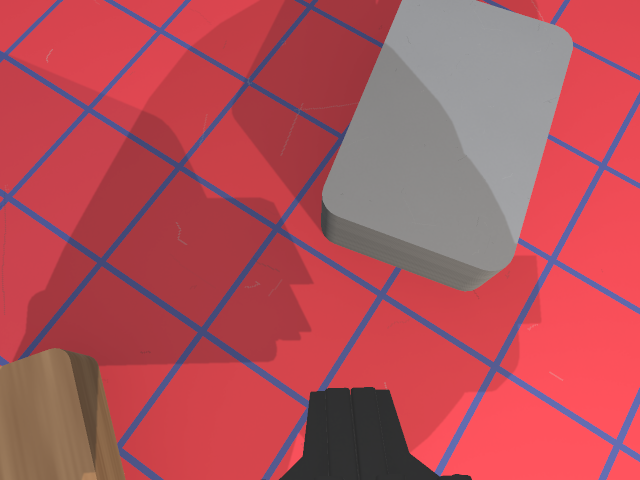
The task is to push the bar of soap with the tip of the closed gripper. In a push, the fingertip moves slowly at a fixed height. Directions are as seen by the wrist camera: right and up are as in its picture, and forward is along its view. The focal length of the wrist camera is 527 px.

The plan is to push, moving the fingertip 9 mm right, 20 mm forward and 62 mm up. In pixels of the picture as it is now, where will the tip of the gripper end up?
(374, 190)

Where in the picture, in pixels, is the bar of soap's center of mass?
(444, 135)

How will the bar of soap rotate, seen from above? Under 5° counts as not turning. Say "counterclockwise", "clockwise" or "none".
clockwise
